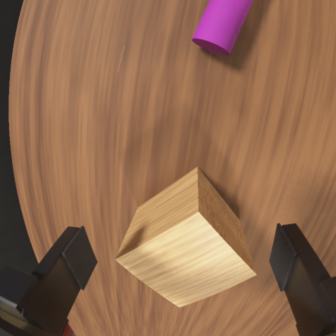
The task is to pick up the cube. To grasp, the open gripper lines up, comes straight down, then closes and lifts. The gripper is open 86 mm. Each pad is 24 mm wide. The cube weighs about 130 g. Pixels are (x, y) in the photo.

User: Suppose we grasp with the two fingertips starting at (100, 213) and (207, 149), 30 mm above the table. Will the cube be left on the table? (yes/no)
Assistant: yes
